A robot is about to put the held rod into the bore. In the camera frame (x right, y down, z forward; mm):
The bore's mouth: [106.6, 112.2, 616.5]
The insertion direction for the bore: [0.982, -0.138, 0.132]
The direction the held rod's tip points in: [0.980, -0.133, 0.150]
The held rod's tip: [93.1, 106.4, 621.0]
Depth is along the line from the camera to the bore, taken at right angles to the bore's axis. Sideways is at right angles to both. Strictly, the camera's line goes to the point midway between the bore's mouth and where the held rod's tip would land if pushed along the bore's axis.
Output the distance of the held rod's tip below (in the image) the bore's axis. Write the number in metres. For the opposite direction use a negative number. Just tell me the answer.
-0.0086
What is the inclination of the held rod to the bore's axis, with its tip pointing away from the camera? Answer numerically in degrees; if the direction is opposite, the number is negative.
1
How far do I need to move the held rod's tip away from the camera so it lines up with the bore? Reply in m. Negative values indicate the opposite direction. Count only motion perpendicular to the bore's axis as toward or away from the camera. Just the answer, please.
-0.0045
